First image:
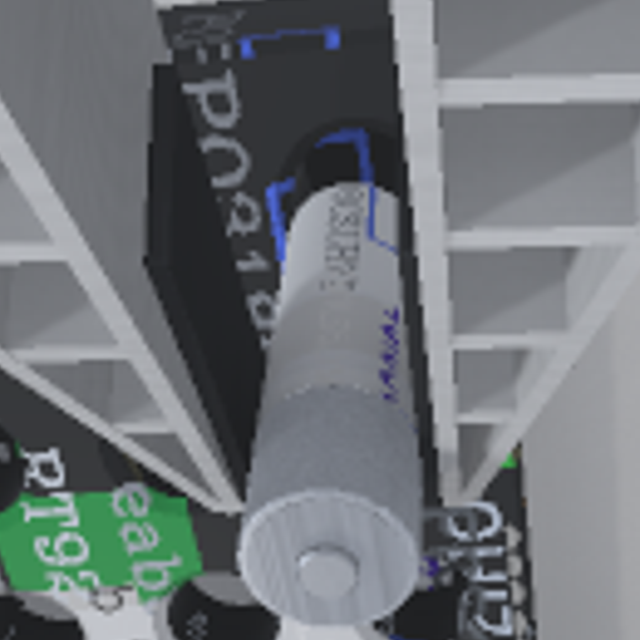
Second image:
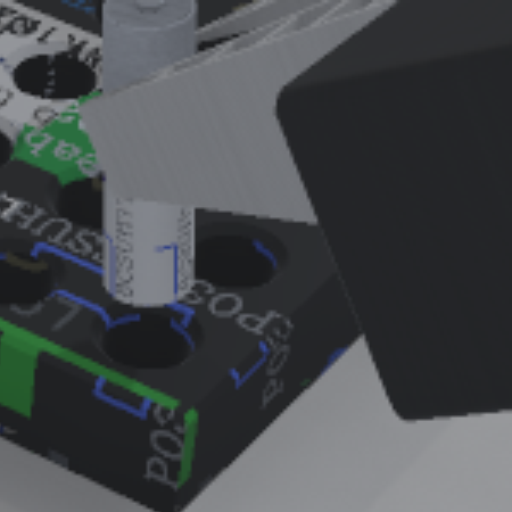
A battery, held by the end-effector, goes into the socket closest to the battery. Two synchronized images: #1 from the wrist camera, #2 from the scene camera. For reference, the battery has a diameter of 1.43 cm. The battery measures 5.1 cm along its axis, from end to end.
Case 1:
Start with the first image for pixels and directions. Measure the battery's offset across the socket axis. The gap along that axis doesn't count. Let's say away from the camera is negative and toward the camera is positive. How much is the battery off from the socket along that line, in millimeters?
-0.8 mm
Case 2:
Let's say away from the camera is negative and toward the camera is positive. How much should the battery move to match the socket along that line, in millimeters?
+0.8 mm
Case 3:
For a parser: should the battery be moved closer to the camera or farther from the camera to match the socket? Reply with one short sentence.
It should be moved closer to the camera.
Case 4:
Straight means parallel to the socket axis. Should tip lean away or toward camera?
away
